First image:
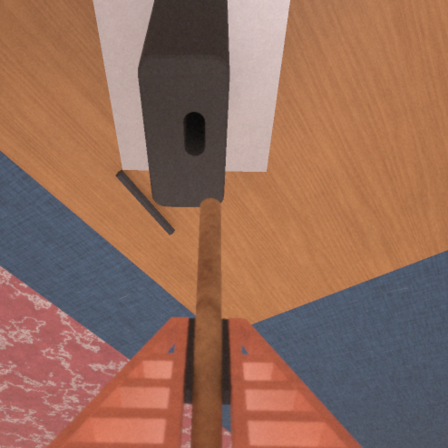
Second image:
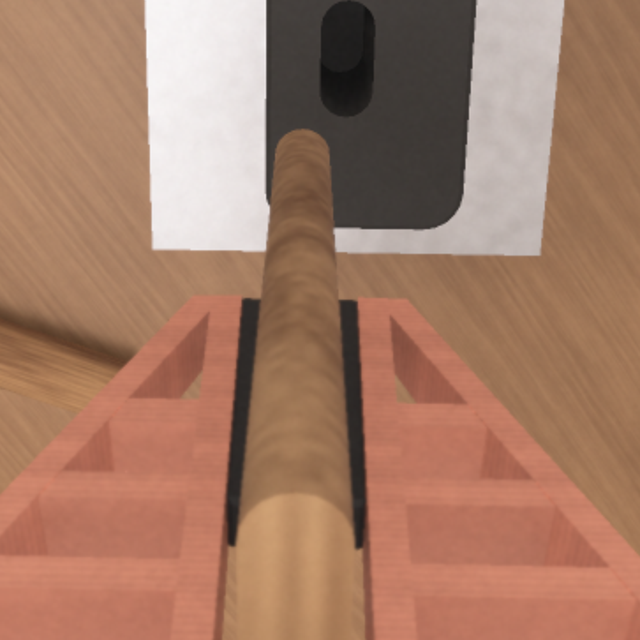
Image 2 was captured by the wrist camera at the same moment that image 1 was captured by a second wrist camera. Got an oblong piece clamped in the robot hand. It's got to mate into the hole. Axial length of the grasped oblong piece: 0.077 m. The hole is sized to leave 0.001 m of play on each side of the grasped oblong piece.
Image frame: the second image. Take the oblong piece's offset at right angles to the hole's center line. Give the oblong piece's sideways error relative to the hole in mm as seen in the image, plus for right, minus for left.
-6.4 mm
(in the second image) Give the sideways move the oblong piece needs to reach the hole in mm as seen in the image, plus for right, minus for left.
+6.4 mm
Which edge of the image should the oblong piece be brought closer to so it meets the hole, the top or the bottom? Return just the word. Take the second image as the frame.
top
